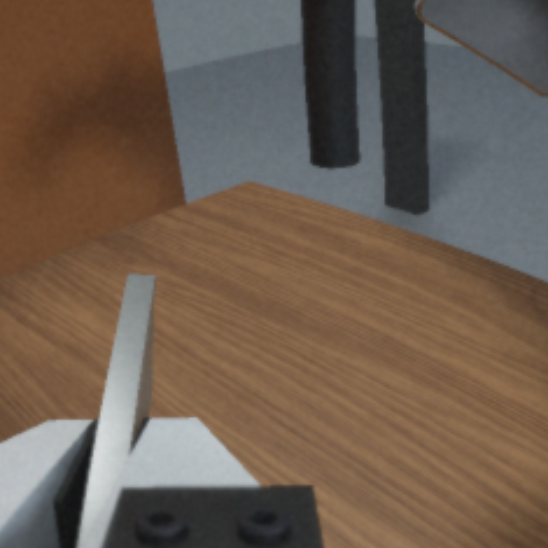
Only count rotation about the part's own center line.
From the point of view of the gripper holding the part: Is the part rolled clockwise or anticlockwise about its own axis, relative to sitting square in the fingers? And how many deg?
Clockwise, 7°
